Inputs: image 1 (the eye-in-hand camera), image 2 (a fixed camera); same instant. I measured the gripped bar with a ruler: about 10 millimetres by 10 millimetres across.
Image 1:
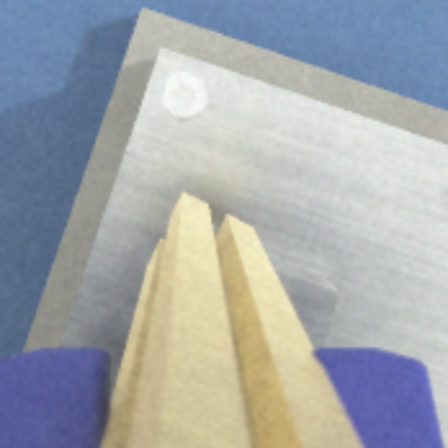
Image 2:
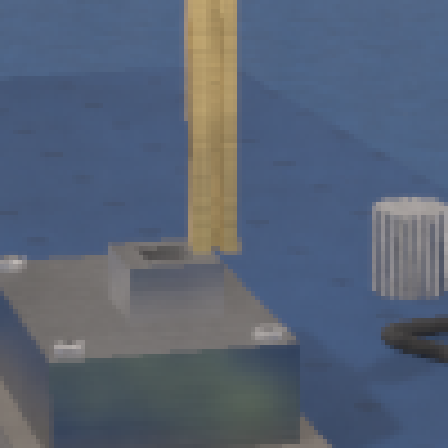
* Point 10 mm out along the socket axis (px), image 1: (238, 365)
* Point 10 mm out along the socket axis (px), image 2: (164, 210)
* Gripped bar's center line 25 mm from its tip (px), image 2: (212, 136)
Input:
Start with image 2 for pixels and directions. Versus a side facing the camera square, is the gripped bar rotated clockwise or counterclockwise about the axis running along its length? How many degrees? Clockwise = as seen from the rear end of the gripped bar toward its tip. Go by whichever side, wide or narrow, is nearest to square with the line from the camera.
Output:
Hard to tell from this view: probably between 15° clockwise and 31° counterclockwise. A closer look or another angle would help.
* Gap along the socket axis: 3.9 mm
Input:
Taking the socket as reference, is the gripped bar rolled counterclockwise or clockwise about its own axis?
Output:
Clockwise
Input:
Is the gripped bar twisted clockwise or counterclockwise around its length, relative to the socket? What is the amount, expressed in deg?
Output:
7° clockwise
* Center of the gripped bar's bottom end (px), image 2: (213, 246)
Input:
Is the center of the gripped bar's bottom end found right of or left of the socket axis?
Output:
Right
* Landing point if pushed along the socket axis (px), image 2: (213, 263)
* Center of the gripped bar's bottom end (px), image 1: (200, 246)
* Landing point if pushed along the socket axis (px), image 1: (200, 243)
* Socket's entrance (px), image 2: (164, 253)
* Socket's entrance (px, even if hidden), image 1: (235, 349)
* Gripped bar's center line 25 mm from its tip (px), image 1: (202, 272)
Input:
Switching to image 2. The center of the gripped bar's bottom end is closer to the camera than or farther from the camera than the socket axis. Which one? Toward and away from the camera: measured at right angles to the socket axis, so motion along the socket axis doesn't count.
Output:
Closer
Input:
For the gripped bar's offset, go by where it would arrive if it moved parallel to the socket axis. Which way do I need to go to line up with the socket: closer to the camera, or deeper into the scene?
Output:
Deeper into the scene.
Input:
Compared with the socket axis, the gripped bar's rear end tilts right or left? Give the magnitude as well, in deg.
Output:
0°
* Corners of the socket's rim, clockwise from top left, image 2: (136, 248), (182, 245), (193, 258), (147, 261)
